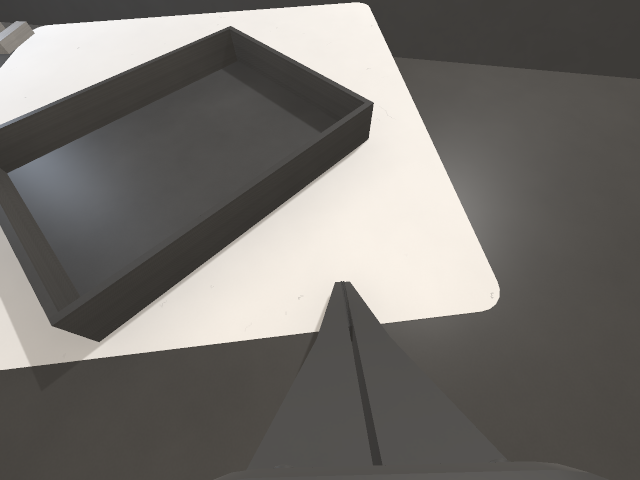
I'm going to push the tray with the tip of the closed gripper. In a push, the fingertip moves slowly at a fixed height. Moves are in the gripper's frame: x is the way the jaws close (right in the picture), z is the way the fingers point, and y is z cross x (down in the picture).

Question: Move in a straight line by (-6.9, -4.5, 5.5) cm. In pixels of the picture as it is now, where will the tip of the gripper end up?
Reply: (226, 185)

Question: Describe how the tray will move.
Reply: It slides along with almost no turn.

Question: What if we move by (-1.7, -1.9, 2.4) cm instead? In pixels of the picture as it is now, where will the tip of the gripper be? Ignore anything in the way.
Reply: (308, 237)
